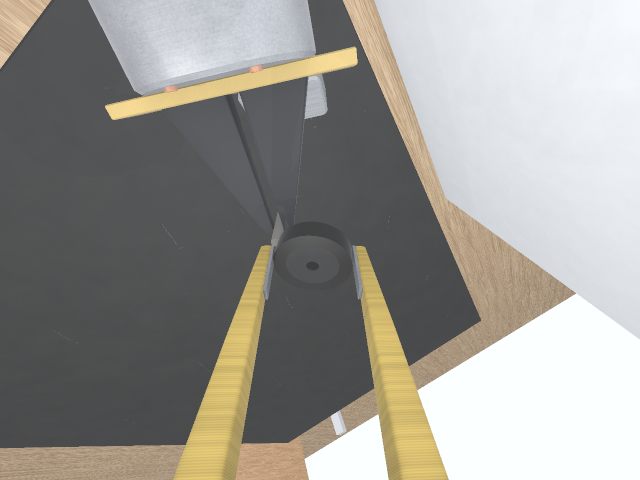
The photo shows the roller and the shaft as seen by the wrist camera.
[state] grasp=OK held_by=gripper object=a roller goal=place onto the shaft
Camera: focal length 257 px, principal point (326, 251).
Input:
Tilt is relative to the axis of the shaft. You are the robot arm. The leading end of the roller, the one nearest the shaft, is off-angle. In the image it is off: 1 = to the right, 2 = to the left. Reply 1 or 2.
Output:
1
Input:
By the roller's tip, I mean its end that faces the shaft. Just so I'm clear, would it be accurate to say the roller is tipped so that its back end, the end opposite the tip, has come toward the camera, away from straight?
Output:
No
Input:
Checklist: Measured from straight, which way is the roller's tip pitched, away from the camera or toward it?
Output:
The tip is pitched 1.9° toward the camera.
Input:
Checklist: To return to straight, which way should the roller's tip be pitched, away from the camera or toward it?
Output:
The tip should be pitched 1.9° away from the camera.
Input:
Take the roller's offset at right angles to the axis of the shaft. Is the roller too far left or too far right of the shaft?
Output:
right
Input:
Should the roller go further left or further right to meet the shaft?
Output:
left
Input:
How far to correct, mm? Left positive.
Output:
22 mm
